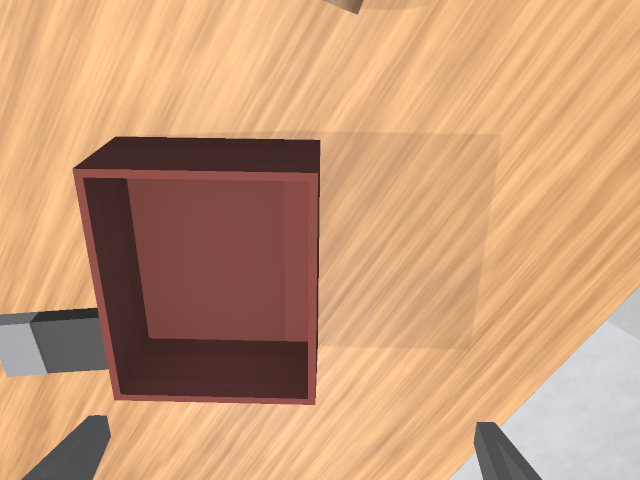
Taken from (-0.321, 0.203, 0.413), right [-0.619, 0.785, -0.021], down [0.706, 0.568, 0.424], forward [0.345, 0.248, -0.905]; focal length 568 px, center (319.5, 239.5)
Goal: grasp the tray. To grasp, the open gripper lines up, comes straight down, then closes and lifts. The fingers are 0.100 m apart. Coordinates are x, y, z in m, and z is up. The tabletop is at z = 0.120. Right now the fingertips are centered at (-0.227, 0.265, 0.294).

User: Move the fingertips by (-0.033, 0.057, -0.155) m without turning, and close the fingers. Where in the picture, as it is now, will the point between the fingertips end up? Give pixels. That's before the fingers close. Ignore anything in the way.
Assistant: (434, 229)

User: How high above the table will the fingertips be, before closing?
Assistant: 0.019 m

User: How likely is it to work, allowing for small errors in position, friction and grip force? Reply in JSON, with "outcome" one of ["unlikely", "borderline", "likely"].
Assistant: {"outcome": "unlikely"}

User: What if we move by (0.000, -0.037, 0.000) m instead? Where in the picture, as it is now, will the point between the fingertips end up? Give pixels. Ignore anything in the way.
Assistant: (177, 360)

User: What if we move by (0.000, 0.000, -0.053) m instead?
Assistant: (300, 322)
